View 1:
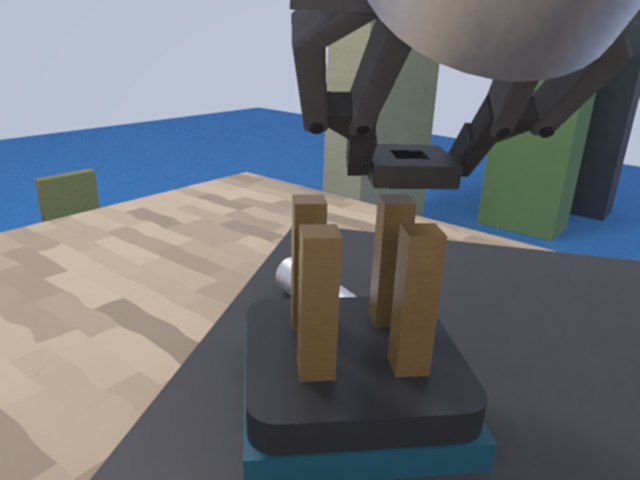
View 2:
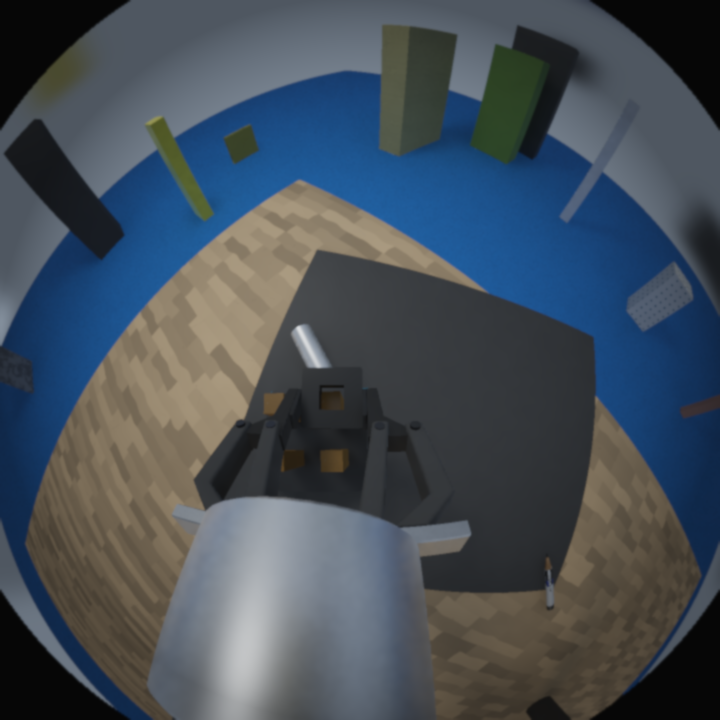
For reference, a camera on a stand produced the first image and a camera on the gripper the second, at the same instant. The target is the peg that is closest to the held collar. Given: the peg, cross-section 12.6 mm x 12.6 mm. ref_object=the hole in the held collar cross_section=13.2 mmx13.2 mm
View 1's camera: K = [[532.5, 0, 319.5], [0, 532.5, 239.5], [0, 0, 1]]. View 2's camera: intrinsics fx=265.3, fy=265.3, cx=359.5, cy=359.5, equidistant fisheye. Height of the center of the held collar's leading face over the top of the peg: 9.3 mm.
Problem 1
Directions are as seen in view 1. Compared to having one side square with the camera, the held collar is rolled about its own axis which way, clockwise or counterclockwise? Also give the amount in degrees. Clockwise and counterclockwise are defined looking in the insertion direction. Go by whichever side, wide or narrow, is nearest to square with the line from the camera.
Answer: Counterclockwise, 15°

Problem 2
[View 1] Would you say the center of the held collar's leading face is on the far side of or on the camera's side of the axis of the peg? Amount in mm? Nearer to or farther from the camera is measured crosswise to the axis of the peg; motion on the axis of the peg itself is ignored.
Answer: Far side, 0.6 mm

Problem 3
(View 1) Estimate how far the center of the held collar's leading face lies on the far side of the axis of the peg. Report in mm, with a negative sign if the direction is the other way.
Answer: +0.6

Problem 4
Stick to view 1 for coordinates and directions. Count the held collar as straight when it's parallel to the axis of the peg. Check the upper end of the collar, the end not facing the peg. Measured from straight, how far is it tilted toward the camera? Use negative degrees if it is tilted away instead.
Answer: 2°

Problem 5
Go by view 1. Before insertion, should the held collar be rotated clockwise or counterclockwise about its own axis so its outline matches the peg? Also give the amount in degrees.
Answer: Counterclockwise, 2°

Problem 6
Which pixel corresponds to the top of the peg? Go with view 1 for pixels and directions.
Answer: (396, 198)

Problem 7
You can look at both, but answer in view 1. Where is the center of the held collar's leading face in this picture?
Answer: (407, 176)

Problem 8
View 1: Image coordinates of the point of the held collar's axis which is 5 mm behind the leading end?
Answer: (408, 163)

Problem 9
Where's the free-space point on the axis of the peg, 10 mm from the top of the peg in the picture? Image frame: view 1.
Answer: (399, 174)

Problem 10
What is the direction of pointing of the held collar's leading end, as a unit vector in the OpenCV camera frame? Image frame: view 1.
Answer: [-0.04, 0.91, 0.40]

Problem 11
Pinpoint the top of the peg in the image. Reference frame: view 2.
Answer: (329, 401)

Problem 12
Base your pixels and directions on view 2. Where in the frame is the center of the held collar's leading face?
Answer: (333, 399)

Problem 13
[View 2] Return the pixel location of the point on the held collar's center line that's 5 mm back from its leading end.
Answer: (332, 398)

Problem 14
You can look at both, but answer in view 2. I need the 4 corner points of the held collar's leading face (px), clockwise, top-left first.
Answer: (305, 371), (362, 370), (362, 428), (304, 428)

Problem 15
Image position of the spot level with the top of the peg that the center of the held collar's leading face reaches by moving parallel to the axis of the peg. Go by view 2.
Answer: (335, 402)

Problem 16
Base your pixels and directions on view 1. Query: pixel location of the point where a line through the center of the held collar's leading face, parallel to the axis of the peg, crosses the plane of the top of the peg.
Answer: (404, 198)

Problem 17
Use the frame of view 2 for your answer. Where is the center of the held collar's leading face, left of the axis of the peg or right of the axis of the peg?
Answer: Right

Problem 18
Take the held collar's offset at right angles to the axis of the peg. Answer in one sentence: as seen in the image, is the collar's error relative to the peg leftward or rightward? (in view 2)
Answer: Its error is rightward.
